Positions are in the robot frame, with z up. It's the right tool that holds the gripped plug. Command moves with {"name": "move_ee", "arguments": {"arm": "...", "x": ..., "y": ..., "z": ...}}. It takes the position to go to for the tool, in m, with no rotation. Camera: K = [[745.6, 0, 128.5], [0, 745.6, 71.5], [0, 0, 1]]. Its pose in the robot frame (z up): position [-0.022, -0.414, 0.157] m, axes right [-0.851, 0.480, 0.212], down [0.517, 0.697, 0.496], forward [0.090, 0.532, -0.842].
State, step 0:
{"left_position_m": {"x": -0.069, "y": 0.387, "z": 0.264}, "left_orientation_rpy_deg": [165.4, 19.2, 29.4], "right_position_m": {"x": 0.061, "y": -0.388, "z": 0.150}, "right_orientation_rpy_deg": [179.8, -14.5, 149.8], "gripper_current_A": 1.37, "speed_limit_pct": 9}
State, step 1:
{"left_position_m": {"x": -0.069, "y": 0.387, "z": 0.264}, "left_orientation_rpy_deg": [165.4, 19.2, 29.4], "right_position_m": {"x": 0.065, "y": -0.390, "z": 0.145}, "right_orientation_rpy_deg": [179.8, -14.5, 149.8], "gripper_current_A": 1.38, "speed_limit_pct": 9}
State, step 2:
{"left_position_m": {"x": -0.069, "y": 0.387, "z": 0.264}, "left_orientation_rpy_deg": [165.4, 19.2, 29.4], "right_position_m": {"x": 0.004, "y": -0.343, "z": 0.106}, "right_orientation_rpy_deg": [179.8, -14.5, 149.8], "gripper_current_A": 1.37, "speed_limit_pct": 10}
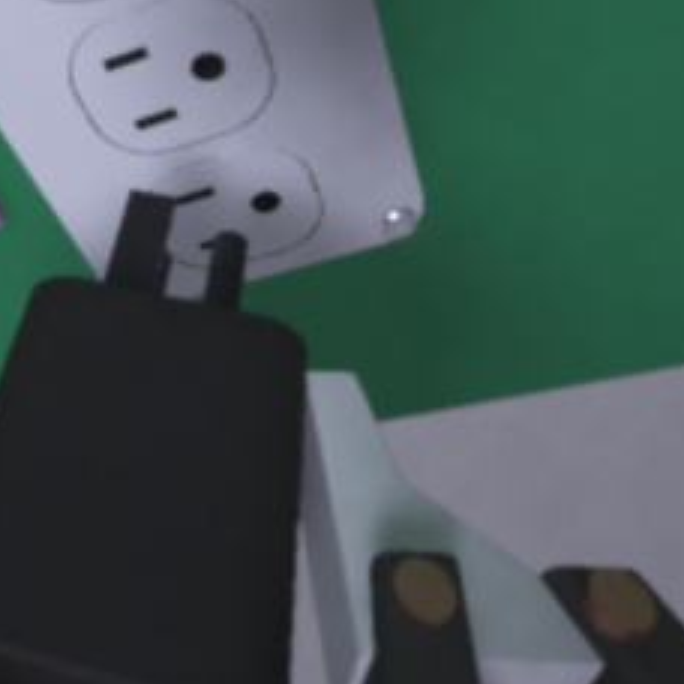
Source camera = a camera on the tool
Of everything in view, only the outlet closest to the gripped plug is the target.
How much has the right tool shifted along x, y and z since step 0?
{"x": -0.057, "y": 0.045, "z": -0.044}
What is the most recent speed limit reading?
10%
